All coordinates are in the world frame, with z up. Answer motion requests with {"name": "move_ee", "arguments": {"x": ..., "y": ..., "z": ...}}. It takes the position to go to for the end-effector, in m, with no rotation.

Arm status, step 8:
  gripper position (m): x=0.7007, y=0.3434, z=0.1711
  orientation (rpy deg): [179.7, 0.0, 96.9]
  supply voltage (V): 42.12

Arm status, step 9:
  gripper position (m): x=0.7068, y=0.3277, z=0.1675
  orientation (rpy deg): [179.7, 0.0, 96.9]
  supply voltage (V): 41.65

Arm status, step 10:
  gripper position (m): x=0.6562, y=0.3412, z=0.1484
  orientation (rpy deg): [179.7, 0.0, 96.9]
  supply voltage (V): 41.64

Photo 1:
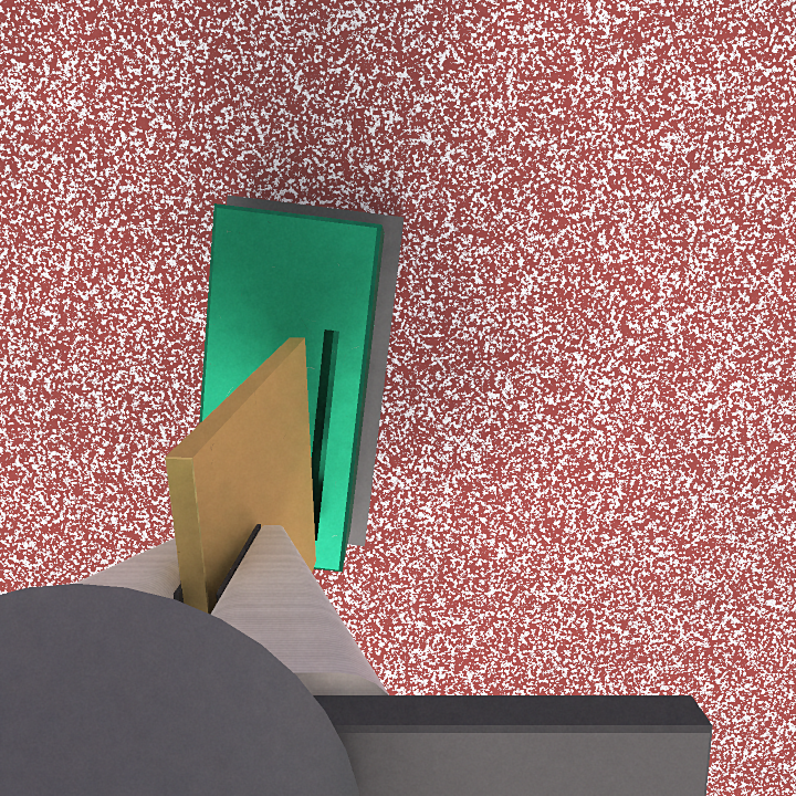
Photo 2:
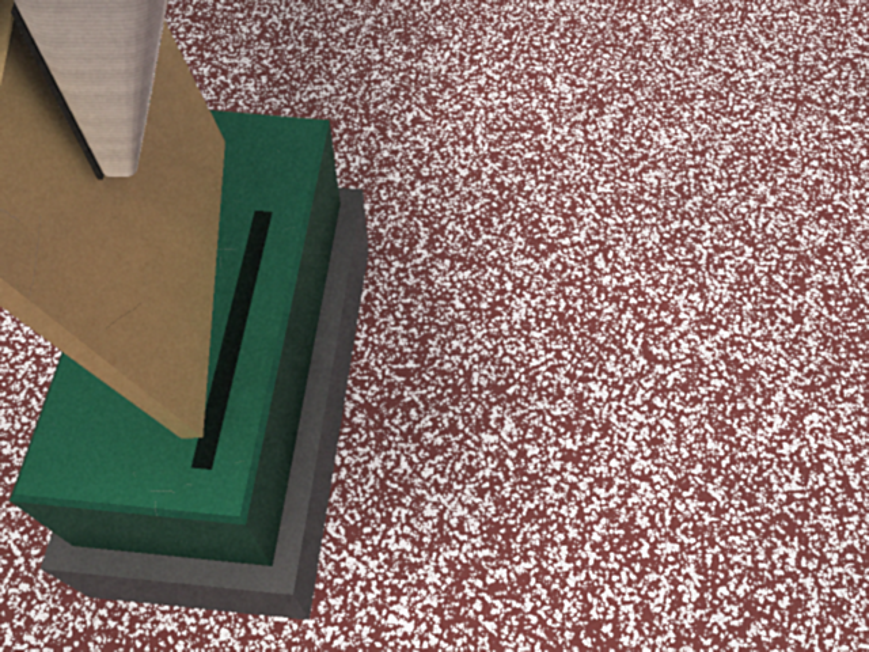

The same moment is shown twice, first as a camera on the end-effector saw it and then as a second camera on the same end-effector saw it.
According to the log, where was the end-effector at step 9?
x=0.7068, y=0.3277, z=0.1675

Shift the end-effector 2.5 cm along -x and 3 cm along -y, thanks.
{"name": "move_ee", "arguments": {"x": 0.6312, "y": 0.3112, "z": 0.1484}}
